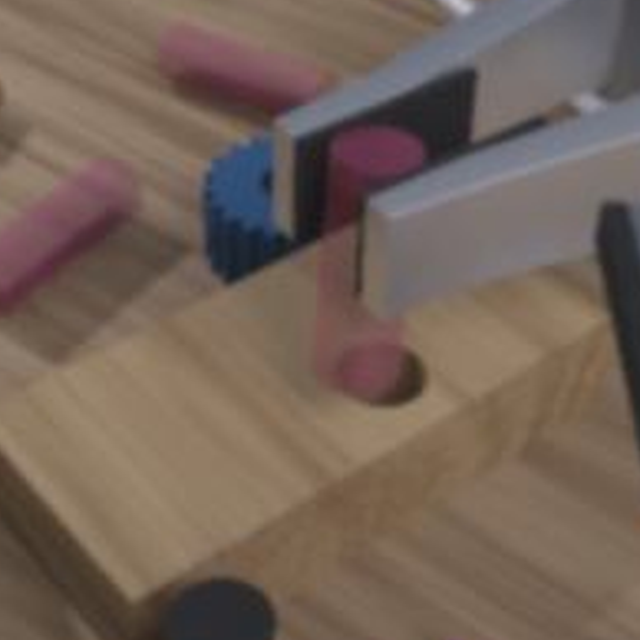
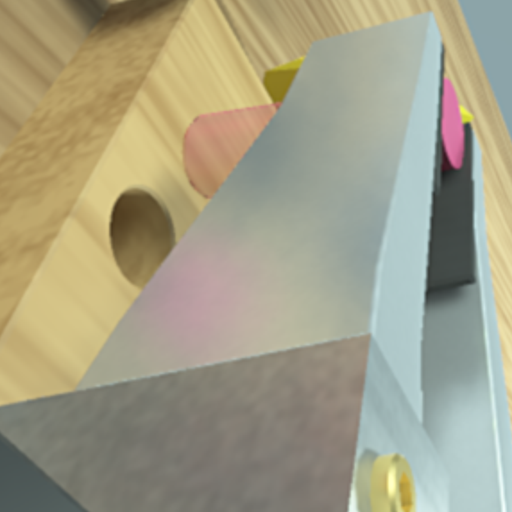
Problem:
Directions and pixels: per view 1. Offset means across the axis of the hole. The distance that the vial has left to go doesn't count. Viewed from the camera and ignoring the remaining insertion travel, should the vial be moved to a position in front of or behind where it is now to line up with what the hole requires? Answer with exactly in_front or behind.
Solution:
behind
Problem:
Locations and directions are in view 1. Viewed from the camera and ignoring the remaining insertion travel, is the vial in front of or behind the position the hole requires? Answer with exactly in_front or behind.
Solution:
in_front
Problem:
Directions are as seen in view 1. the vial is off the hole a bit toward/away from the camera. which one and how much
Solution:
toward, 11 mm
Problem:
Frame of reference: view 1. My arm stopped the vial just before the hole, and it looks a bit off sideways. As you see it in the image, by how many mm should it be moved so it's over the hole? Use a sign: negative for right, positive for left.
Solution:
-5 mm
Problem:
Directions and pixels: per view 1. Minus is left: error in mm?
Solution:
-5 mm
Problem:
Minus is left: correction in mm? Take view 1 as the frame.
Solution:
5 mm
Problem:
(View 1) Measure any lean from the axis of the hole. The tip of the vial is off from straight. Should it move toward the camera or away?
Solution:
away
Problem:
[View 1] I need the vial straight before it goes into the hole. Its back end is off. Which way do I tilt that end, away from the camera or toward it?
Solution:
Toward the camera.
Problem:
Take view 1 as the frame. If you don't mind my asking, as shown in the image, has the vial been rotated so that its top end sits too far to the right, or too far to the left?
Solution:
Its top end sits 2.8° too far to the right.
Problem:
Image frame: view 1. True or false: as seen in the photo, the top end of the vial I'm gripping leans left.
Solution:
False
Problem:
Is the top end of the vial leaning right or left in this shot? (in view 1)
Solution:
Right.
